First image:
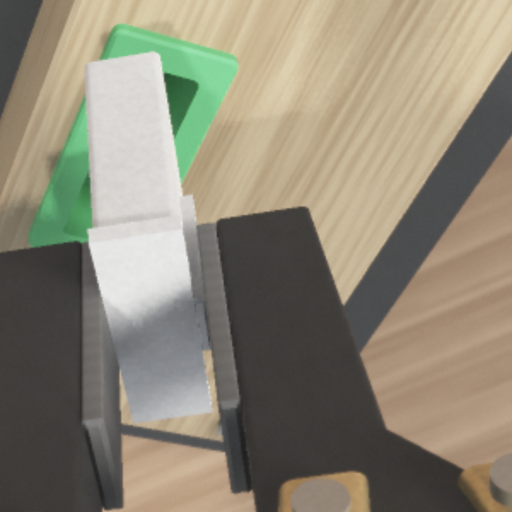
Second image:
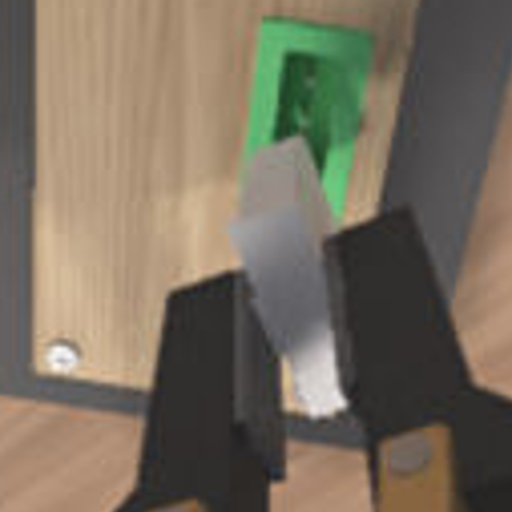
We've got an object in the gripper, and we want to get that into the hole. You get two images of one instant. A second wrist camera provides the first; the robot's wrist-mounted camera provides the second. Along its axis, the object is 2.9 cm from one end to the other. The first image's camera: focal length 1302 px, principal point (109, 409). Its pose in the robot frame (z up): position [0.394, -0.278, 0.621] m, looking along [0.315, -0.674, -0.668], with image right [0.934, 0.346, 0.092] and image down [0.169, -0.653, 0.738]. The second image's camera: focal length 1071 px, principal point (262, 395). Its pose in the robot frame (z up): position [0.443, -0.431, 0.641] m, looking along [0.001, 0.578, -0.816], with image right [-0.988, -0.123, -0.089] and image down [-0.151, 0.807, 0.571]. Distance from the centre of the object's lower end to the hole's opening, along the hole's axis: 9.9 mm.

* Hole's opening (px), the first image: (128, 161)
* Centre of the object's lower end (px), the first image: (138, 149)
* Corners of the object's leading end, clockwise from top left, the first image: (82, 61), (158, 49), (187, 226), (120, 236)
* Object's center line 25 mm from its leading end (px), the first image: (152, 303)
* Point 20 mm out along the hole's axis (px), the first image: (145, 264)
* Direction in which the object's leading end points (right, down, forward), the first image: [-0.05, -0.78, 0.63]
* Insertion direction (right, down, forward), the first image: [-0.09, -0.74, 0.67]
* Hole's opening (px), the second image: (300, 143)
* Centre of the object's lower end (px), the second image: (308, 226)
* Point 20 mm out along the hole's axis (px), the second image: (291, 199)
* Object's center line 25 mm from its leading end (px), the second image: (305, 300)
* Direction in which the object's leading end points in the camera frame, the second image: [0.06, -0.52, 0.86]
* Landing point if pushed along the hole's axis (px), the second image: (312, 198)
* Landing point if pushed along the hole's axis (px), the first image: (129, 100)
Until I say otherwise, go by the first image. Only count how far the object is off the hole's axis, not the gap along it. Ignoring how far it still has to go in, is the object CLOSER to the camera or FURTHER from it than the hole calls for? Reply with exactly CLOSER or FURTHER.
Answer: CLOSER
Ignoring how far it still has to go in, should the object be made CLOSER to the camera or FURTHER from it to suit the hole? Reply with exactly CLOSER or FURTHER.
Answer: FURTHER
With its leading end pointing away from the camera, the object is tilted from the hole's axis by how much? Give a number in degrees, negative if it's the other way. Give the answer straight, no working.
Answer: -3
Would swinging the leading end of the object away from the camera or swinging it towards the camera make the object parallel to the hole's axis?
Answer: Away
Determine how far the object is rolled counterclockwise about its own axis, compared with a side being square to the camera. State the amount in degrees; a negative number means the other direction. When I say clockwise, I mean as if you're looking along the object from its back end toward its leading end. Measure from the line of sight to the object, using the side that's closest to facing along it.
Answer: 4
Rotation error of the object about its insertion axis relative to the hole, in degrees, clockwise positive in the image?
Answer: -30
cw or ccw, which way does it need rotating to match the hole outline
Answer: cw
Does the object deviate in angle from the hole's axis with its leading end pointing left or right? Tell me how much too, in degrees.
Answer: Right, 3°
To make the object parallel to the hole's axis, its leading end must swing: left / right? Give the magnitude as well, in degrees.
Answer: Left, 3°
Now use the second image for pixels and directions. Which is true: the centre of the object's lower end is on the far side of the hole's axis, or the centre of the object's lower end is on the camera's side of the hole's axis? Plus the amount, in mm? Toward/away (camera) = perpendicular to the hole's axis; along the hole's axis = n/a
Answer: Far side, 8.7 mm
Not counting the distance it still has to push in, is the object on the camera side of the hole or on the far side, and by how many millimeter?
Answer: On the far side, 8.7 mm.
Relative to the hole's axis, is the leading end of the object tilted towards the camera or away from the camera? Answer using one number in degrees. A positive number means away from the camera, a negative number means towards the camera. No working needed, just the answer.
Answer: 4
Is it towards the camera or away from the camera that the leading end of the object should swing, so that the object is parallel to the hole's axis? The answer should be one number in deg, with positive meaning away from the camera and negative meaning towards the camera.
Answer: -4
